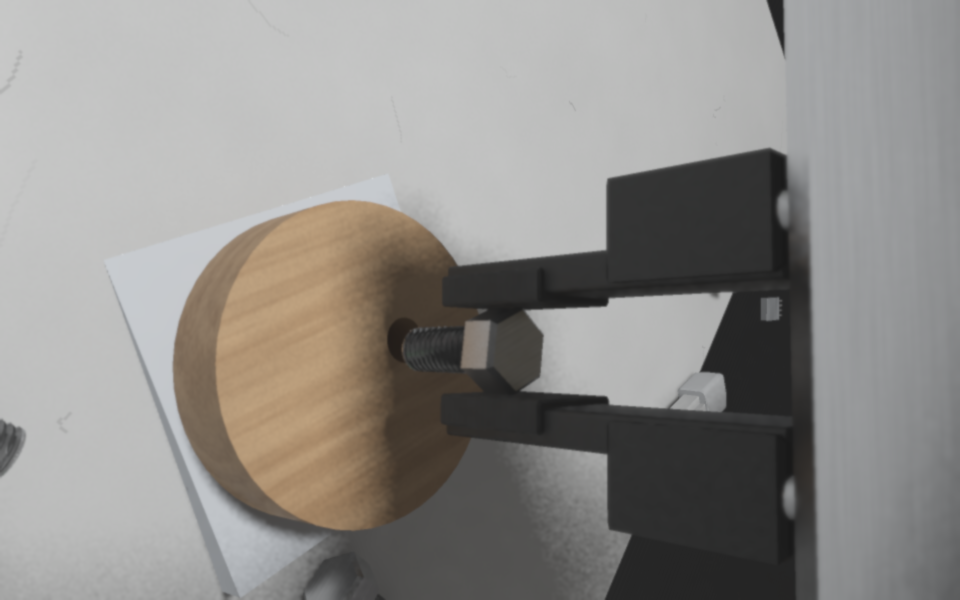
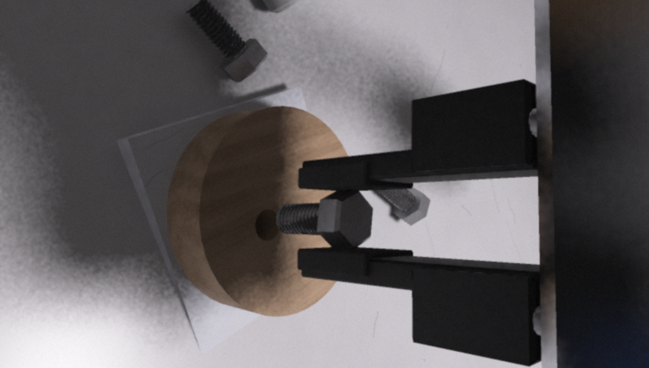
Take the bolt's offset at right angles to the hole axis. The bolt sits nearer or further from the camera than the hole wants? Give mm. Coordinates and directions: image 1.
Nearer, 2 mm.
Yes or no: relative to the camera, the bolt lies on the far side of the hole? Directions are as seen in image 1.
No
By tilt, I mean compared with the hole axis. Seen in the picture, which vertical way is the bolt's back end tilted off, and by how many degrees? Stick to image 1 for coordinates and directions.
Down, 2.1°
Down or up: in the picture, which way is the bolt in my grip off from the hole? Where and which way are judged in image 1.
down
